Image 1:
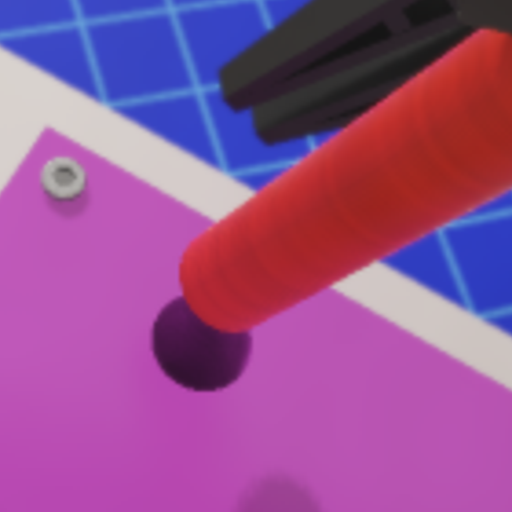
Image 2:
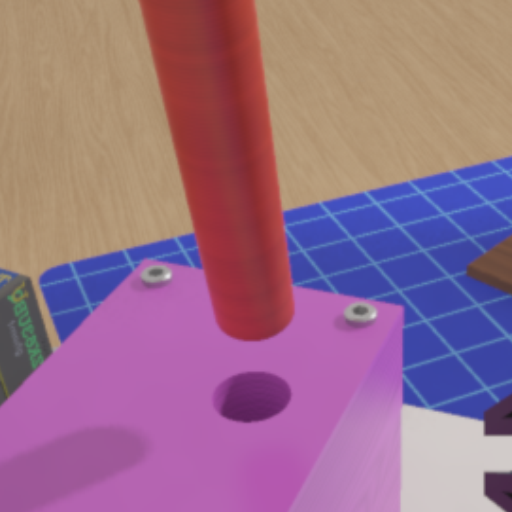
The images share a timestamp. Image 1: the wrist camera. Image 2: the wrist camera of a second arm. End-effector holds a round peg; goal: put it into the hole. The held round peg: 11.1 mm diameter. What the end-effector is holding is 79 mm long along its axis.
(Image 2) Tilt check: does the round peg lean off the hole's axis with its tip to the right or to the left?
right
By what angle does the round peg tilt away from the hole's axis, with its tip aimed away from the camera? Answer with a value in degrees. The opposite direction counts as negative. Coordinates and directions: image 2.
14
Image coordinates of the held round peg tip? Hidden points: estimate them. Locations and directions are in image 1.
(223, 282)
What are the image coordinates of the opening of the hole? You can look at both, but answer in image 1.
(202, 341)
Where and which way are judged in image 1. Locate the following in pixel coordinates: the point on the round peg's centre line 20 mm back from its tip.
(321, 221)
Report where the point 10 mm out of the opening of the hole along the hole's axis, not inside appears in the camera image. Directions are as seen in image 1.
(220, 312)
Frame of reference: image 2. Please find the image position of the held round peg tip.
(255, 314)
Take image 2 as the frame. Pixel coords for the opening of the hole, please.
(251, 396)
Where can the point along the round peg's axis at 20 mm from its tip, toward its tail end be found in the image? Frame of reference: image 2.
(235, 204)
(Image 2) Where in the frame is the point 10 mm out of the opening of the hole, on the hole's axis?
(244, 341)
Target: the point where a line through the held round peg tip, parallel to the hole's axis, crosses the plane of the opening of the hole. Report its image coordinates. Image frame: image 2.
(264, 392)
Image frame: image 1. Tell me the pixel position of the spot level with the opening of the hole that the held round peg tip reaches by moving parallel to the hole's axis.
(197, 324)
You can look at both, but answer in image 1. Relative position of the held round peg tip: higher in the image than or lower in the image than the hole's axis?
higher
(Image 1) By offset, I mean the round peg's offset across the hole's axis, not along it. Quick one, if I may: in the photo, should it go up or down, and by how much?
Down, 1.9 mm
